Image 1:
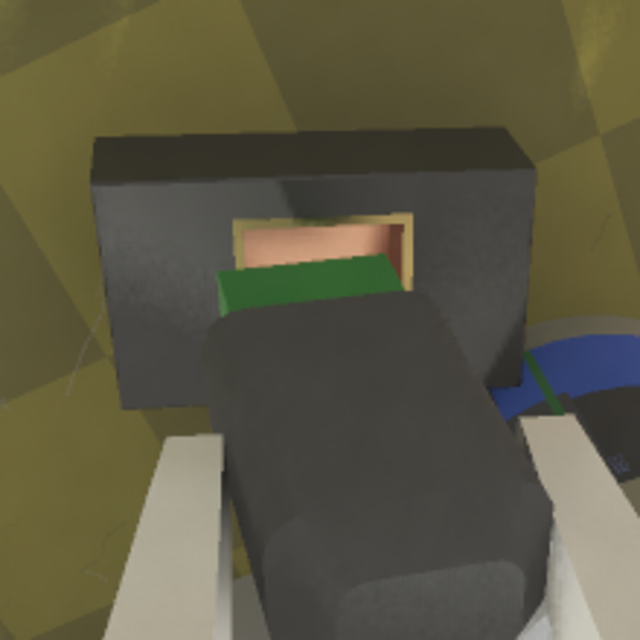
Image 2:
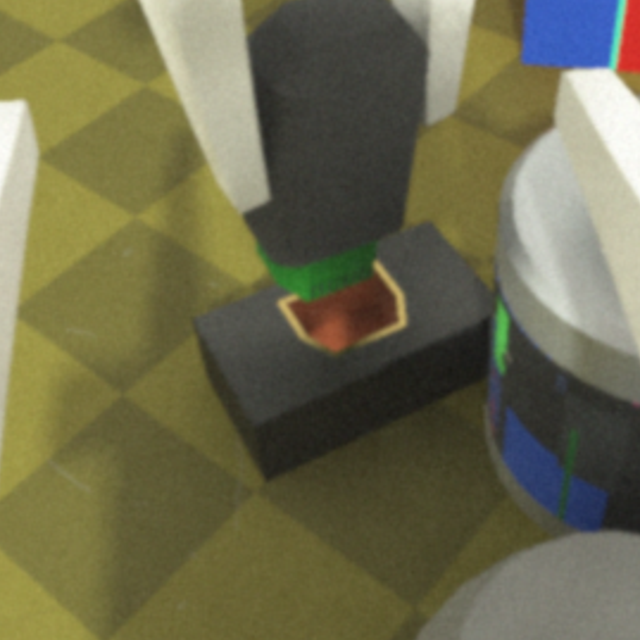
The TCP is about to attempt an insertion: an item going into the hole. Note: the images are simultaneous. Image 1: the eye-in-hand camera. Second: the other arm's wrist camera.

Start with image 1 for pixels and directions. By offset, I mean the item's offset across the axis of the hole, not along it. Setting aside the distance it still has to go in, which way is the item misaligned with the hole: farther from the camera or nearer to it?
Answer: Nearer

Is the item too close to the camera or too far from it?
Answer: Too close

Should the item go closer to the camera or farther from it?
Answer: Farther

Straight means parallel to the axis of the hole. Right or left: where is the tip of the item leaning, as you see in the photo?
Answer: left

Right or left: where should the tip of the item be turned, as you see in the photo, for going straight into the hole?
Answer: right

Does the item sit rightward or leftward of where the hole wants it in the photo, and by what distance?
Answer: Leftward, 3 mm

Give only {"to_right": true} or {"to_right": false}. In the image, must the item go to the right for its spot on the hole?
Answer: {"to_right": true}

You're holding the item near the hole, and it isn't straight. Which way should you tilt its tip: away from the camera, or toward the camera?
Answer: away

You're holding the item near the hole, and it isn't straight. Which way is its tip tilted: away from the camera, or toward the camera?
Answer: toward

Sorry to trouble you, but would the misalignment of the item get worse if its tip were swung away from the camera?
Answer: No
